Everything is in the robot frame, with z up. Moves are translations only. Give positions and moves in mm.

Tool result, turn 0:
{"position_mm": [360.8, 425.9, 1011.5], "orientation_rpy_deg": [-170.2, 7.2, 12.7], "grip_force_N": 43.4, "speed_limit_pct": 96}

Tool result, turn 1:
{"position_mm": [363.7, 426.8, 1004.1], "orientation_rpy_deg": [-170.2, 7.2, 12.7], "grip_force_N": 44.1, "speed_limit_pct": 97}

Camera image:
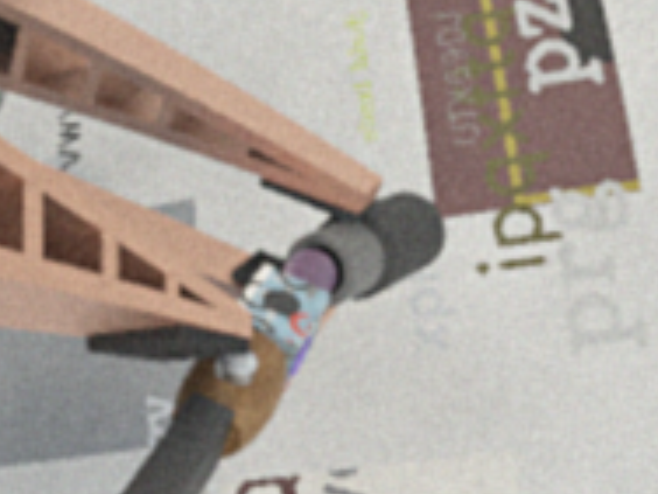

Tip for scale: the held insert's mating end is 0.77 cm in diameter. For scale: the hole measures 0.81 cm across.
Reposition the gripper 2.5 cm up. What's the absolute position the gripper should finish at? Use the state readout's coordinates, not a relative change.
[363.7, 426.8, 1029.1]
